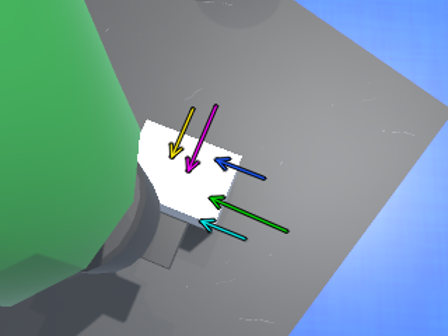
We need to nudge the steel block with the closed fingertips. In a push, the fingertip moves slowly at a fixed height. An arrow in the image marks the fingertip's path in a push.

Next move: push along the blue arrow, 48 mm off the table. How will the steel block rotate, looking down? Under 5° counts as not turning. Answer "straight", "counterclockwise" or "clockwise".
counterclockwise
